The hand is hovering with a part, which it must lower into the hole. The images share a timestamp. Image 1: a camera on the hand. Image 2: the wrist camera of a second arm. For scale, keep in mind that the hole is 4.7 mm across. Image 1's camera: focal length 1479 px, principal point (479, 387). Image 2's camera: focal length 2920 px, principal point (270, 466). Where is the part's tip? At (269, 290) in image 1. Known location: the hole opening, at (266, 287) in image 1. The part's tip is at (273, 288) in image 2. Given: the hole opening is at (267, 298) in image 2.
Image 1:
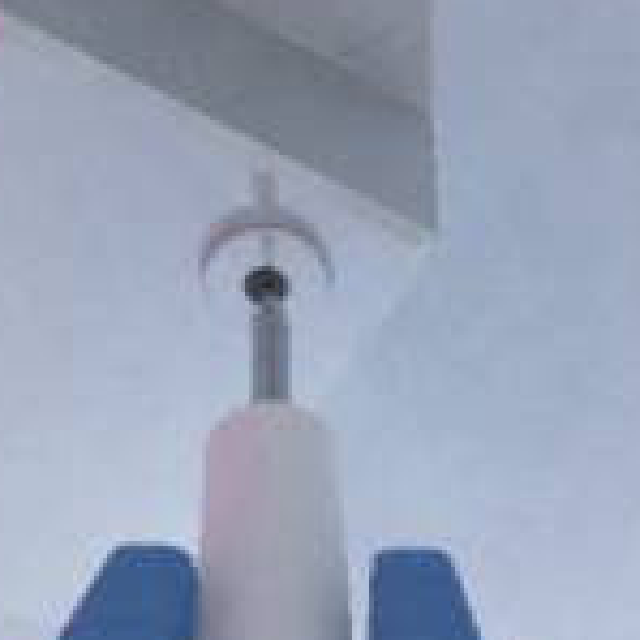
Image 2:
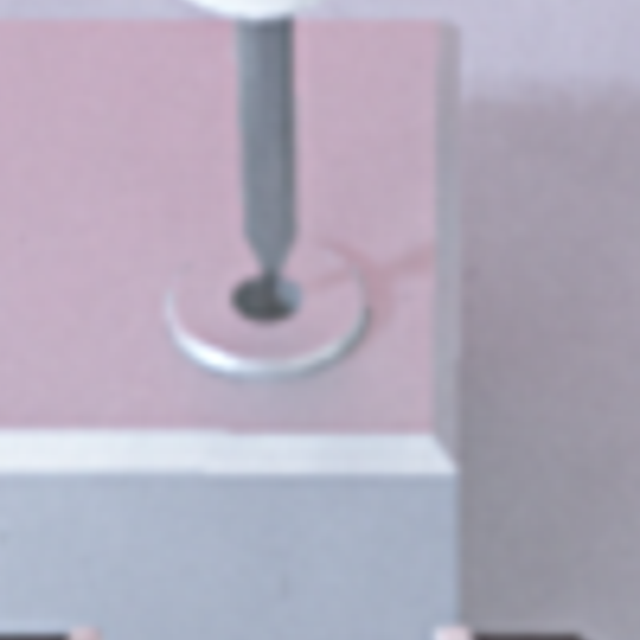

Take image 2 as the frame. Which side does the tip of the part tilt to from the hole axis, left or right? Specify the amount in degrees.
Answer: 0°

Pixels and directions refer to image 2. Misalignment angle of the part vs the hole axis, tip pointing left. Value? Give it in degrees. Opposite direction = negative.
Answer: 0

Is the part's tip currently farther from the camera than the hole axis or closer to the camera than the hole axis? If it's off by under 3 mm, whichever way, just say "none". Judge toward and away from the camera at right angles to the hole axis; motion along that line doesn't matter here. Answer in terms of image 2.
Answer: none

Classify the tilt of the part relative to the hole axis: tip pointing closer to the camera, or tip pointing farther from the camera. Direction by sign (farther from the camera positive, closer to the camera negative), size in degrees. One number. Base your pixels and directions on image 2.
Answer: 4

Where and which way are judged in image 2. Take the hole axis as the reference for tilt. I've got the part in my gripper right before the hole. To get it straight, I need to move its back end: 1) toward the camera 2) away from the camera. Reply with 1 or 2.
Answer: 2
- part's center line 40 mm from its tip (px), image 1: (272, 564)
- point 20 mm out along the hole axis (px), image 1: (250, 401)
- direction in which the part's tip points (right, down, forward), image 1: [-0.12, -0.57, 0.81]
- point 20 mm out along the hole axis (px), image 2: (254, 38)
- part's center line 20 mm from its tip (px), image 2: (264, 42)
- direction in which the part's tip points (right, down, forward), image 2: [0.03, 0.66, 0.75]
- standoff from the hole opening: 1 mm
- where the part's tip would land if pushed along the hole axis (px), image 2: (273, 301)
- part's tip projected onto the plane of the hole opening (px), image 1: (270, 285)
